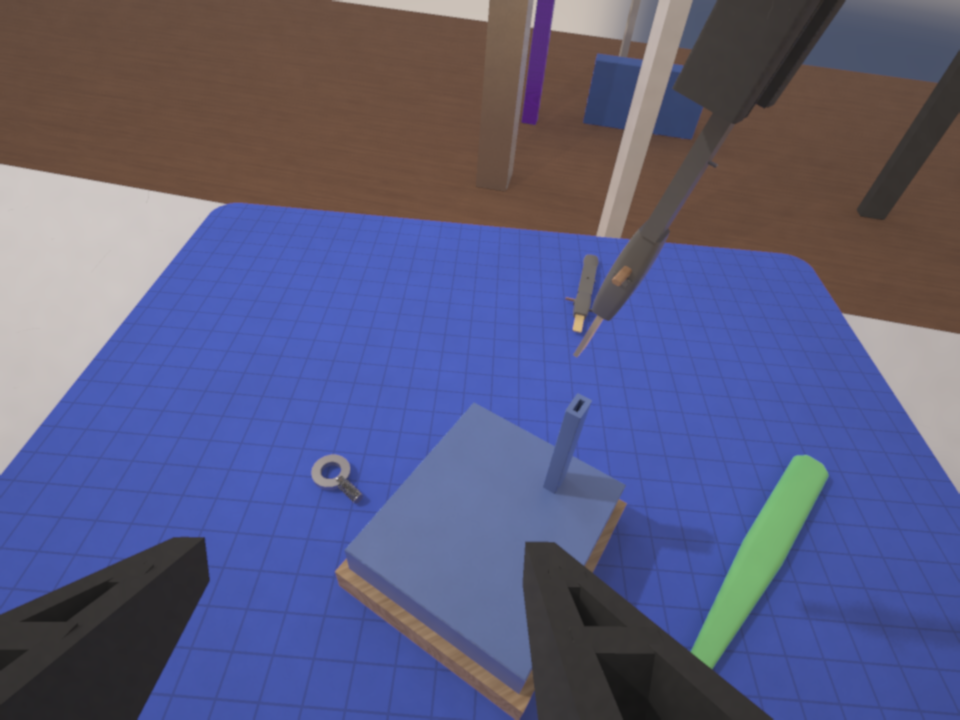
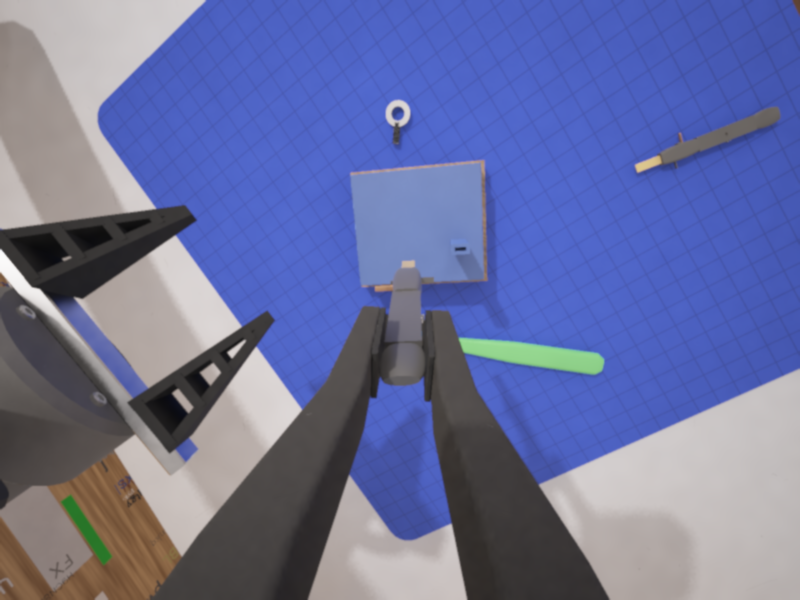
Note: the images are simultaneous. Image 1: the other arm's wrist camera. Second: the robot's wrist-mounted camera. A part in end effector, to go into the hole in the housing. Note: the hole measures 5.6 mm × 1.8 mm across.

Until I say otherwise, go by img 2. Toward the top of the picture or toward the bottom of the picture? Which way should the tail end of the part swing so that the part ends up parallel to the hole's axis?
up

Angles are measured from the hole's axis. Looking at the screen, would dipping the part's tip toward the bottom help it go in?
Yes

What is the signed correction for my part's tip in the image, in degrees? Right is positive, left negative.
5°

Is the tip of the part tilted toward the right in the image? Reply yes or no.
no

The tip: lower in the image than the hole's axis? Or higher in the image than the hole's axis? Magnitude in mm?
lower, 2 mm

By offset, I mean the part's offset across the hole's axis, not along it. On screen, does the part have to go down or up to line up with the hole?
Up
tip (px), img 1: (579, 351)
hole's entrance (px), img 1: (578, 405)
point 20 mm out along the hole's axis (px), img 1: (593, 361)
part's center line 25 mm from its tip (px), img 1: (629, 270)
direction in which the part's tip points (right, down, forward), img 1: [-0.27, 0.64, 0.72]
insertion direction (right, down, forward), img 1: [-0.07, 0.70, 0.71]
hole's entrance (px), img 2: (460, 249)
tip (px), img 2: (408, 262)
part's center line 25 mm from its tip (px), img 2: (407, 284)
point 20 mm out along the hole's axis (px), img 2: (461, 252)
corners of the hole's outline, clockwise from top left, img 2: (454, 247), (466, 246), (466, 250), (454, 251)
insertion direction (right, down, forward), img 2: [0.13, -0.21, 0.97]
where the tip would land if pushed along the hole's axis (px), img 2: (417, 253)
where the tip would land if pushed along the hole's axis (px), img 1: (549, 452)
